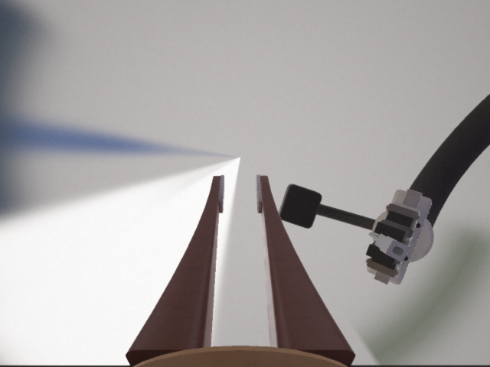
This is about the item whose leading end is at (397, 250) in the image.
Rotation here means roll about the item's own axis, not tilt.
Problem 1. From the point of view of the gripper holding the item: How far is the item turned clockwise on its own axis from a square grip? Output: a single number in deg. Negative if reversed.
-9

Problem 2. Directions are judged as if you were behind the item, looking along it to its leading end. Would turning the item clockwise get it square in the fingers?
yes
